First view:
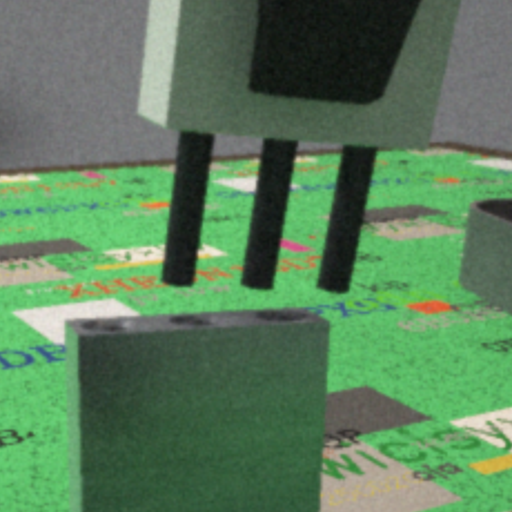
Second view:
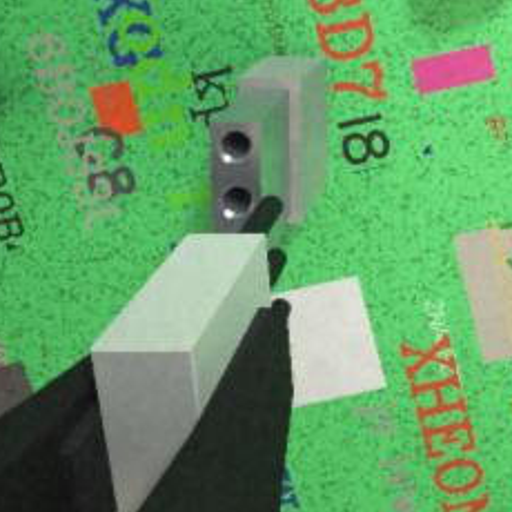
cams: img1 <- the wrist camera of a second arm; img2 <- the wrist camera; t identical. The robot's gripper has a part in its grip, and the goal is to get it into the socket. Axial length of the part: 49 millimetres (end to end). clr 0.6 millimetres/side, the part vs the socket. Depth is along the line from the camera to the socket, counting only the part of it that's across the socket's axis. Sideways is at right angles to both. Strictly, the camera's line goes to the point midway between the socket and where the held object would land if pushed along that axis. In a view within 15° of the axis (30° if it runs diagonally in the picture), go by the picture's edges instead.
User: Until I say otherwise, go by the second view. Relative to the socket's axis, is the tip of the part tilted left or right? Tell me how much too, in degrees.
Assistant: Right, 3°
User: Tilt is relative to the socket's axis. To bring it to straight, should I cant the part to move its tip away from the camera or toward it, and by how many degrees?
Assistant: Tip away from the camera, 8°
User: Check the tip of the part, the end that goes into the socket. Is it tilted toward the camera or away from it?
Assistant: Toward the camera
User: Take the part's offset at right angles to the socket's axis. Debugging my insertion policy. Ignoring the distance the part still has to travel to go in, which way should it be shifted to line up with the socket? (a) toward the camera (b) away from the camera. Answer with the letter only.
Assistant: a
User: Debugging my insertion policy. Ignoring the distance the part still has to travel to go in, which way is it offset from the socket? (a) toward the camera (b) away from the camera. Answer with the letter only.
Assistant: b
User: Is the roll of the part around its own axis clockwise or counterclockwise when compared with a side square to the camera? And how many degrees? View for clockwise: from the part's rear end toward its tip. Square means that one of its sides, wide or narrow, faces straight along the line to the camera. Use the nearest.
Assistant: Counterclockwise, 30°
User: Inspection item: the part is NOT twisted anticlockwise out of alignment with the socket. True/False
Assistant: False
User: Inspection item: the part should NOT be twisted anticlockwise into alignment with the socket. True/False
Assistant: True
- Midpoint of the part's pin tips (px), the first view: (256, 285)
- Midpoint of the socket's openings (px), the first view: (196, 320)
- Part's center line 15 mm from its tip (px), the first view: (274, 179)
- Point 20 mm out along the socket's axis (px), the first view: (198, 165)
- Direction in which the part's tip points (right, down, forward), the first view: [-0.11, 0.91, 0.39]
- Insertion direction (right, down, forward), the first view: [0.01, 0.95, 0.31]
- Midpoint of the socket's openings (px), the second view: (236, 201)
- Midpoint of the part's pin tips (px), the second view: (276, 257)
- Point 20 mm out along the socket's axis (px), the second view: (205, 246)
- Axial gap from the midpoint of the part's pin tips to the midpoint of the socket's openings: 2.7 mm
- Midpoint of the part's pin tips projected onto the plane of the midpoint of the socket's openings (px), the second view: (278, 251)
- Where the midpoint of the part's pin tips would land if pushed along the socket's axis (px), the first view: (256, 304)
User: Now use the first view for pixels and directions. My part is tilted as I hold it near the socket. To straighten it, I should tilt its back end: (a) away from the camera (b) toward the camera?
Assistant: a
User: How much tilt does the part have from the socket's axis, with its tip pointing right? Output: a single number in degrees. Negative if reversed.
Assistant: -7
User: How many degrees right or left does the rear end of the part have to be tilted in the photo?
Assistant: 7° left.
